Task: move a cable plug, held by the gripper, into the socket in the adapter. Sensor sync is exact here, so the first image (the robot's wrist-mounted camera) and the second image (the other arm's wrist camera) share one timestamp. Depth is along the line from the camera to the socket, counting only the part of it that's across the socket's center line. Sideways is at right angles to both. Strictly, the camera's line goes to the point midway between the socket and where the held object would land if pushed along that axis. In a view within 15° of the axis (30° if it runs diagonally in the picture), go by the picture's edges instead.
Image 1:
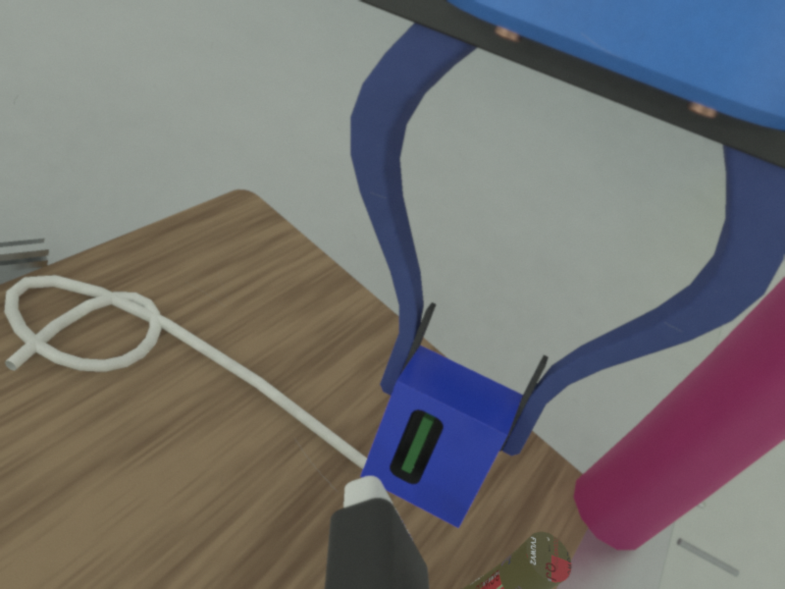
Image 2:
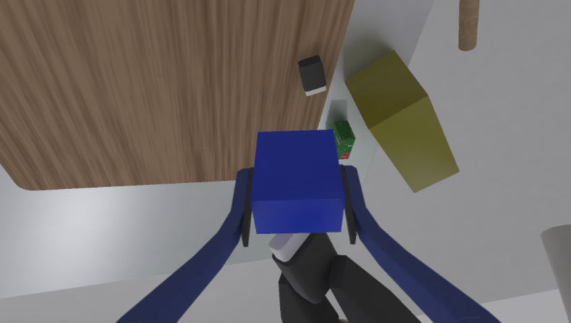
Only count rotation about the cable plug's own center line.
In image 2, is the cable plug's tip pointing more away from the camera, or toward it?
Toward
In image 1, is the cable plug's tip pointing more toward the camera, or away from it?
Away
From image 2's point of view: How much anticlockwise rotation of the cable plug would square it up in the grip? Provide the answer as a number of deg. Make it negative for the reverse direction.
23
